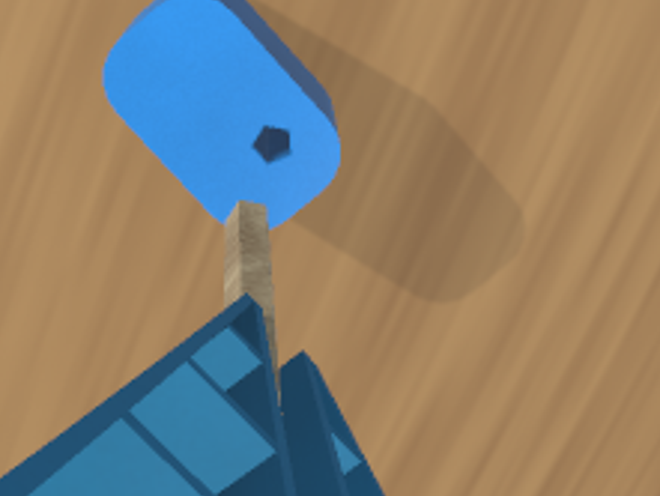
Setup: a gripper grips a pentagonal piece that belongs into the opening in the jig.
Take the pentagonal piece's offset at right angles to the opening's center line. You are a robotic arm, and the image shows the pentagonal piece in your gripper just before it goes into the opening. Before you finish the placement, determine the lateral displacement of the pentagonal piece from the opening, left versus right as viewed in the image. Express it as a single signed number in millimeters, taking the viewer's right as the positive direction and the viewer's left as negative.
-3 mm
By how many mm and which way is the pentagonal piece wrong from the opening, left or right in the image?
3 mm left
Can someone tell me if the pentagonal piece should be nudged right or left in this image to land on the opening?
It should be nudged right.
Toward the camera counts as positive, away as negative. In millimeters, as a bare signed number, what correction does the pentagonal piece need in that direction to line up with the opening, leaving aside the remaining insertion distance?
2
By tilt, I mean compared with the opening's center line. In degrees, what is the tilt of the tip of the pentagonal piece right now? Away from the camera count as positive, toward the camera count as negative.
-3°
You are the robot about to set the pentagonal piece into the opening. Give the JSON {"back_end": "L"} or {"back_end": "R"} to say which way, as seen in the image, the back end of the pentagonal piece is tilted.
{"back_end": "R"}
